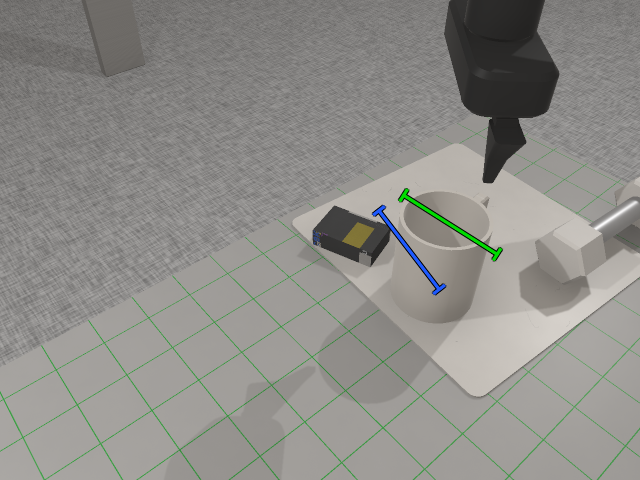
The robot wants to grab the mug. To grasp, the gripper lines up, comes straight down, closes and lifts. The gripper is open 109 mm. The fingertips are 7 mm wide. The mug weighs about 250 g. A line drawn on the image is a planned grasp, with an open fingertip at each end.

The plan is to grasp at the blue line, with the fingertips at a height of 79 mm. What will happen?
It slips out as the fingers close.
